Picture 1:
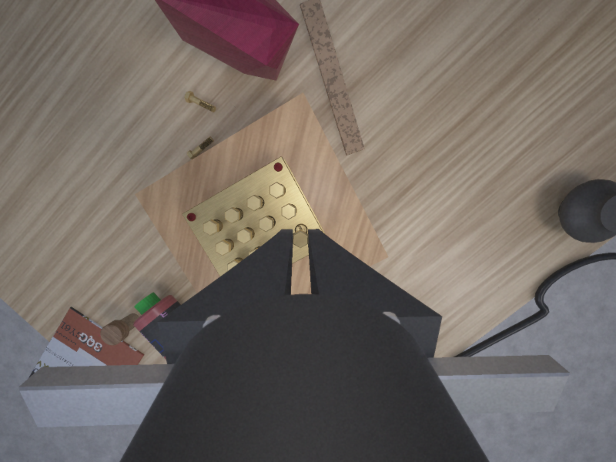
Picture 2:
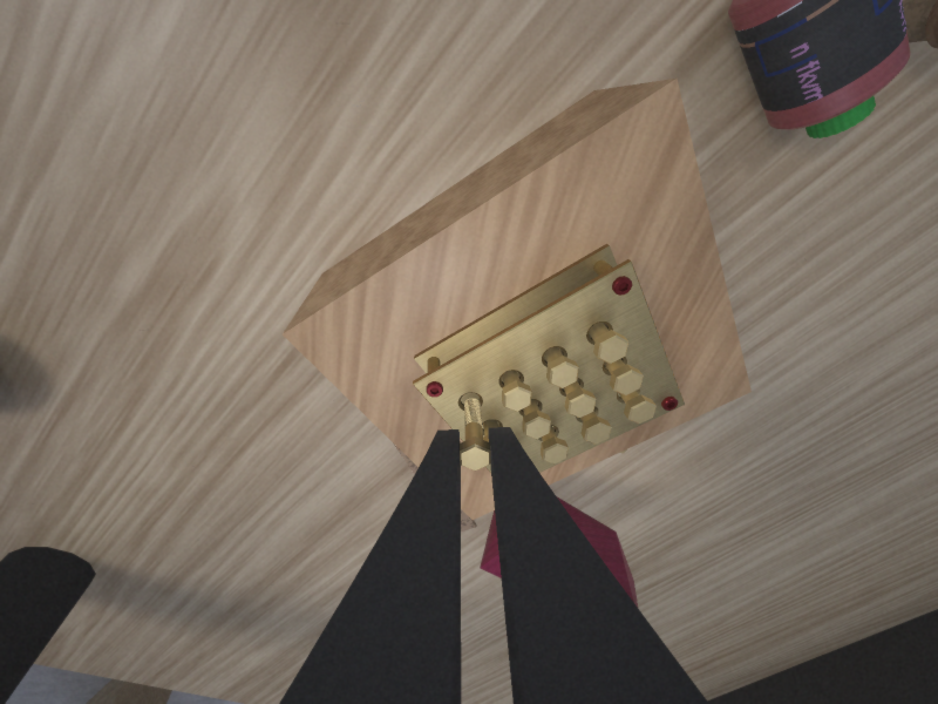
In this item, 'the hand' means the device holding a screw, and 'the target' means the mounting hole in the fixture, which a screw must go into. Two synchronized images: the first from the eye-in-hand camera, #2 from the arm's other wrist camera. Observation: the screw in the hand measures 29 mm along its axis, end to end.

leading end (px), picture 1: (300, 229)
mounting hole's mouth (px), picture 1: (301, 230)
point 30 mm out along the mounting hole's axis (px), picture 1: (297, 237)
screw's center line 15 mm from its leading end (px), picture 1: (300, 234)
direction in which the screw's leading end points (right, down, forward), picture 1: [-0.03, -0.22, 0.98]
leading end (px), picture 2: (472, 403)
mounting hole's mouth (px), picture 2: (470, 402)
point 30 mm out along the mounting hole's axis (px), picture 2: (480, 464)
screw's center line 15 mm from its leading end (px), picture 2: (473, 430)
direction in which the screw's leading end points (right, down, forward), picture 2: [-0.02, -0.46, 0.89]
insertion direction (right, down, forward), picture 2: [-0.09, -0.52, 0.85]
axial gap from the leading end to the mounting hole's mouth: 0.0004 m
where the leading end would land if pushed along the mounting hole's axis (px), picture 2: (472, 403)
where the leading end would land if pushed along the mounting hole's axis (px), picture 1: (300, 229)

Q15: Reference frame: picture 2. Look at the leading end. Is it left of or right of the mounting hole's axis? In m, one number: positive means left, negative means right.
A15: -0.0006

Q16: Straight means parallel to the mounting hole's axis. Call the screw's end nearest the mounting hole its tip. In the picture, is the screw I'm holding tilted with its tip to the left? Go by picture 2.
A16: No

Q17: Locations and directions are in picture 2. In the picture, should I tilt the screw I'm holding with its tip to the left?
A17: Yes
